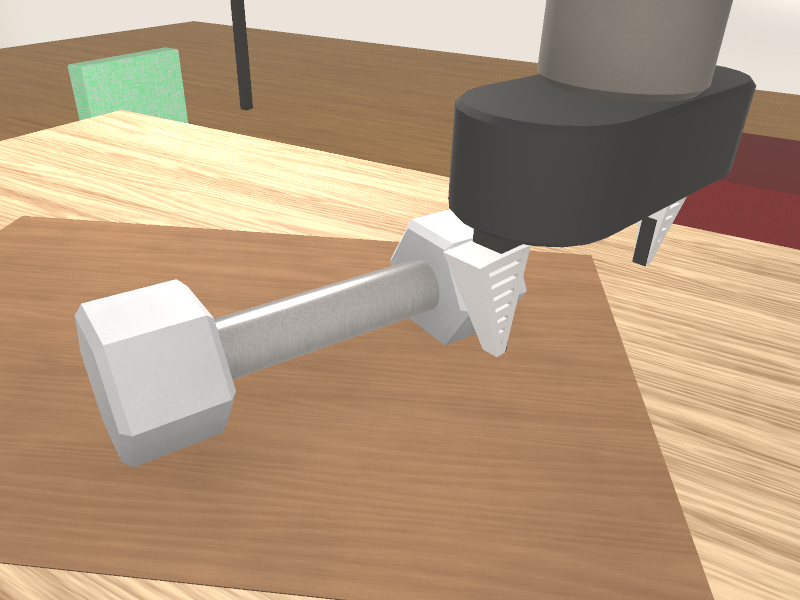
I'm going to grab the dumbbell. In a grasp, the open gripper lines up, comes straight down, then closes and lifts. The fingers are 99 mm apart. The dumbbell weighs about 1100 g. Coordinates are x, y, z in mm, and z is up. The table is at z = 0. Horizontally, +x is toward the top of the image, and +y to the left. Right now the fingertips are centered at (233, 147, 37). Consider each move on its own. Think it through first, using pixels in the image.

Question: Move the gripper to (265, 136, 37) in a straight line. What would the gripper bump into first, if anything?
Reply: Path of the gripper's tip: (576, 301) to (585, 265)
Height above the table: 37 mm to 37 mm
Nothing is in the way.
Answer: Nothing

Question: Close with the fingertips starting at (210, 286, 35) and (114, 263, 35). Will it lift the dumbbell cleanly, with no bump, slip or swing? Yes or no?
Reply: Open fingertips: (216, 329) and (215, 549)
Their height above the table: 35 mm
Way in: a finger hits the dumbbell at (223, 321).
Answer: No

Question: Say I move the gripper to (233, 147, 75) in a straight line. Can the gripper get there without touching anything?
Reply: Path of the gripper's tip: (576, 301) to (594, 213)
Height above the table: 37 mm to 75 mm
Nothing is in the way.
Answer: Yes

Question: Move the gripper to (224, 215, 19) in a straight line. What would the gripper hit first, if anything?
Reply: Path of the gripper's tip: (576, 301) to (407, 347)
Height above the table: 37 mm to 19 mm
After 50 mm, a finger hits the dumbbell at (525, 288).
Answer: The dumbbell
